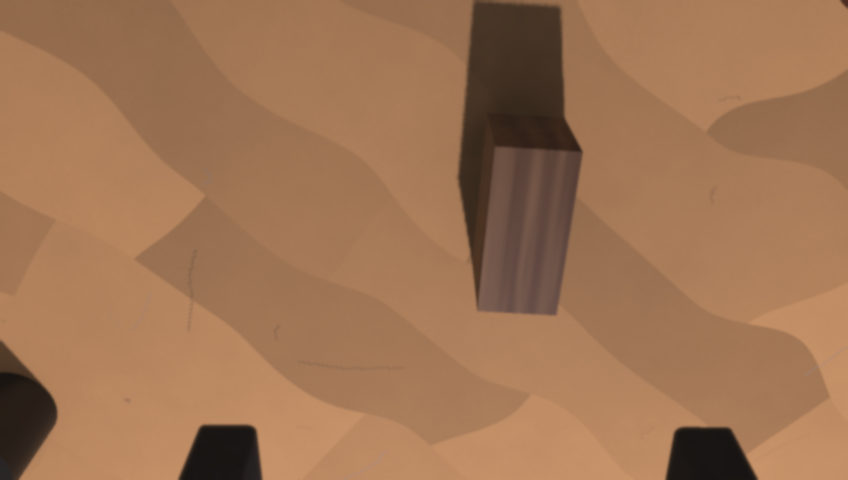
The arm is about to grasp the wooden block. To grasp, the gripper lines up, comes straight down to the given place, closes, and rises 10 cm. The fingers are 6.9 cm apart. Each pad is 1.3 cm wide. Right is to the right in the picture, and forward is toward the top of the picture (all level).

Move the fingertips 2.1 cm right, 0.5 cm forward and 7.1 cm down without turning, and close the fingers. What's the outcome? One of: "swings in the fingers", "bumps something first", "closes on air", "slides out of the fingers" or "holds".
holds
